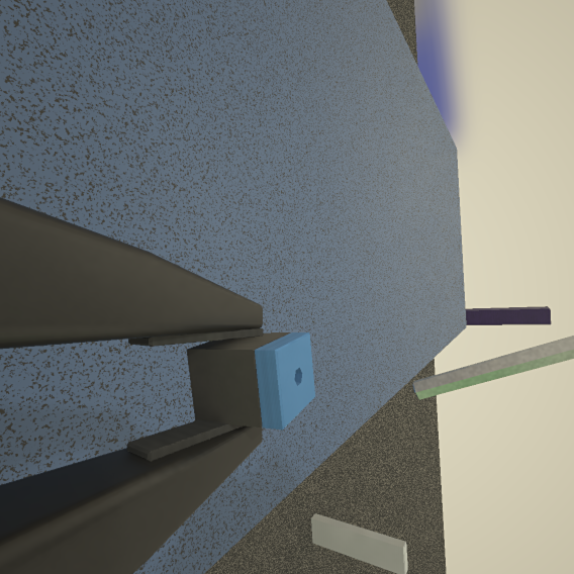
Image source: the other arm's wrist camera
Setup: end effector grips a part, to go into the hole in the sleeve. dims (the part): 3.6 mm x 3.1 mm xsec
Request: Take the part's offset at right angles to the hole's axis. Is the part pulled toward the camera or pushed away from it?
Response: pulled
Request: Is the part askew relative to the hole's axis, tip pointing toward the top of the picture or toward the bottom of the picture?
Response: Down
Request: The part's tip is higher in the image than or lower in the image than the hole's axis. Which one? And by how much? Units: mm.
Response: Lower, 1.7 mm
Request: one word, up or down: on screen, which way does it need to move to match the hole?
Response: up
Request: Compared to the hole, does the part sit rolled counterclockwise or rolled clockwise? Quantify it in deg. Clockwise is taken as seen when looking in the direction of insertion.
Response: Clockwise, 7 degrees
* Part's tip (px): (415, 390)
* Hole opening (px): (298, 376)
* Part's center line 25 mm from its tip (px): (566, 348)
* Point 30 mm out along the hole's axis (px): (431, 381)
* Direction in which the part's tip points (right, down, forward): [-0.88, 0.35, 0.32]
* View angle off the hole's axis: 64 degrees
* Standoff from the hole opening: 27.8 mm
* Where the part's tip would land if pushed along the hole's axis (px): (281, 383)
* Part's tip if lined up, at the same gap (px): (420, 381)
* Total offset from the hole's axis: 8.4 mm
